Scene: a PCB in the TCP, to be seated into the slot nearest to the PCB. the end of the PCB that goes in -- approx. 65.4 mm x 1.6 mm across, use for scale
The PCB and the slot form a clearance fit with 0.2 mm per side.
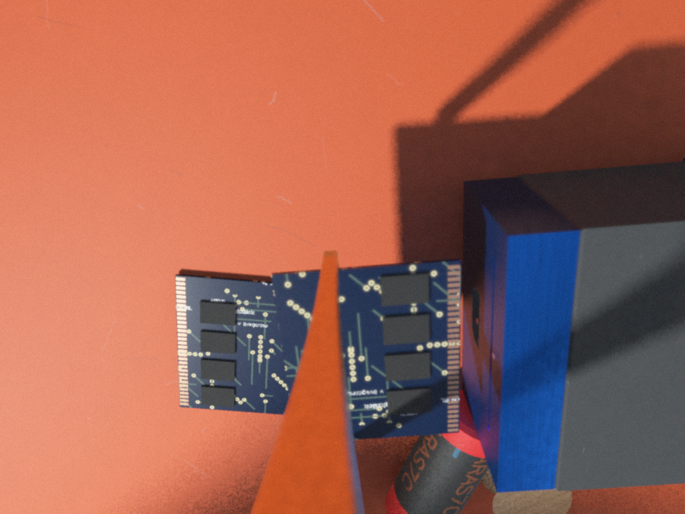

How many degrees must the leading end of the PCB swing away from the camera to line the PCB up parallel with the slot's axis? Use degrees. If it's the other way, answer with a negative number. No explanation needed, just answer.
-1
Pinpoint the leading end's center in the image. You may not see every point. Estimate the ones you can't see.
[459, 351]
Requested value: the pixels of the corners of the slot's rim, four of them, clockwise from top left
[493, 257], [495, 259], [489, 429], [488, 425]
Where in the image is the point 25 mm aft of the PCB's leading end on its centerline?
[382, 357]
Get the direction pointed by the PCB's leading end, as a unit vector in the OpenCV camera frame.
[1.00, -0.08, -0.02]
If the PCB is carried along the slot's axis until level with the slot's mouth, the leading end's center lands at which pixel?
[491, 349]
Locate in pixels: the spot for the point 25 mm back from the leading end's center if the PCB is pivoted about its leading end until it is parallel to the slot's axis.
[382, 357]
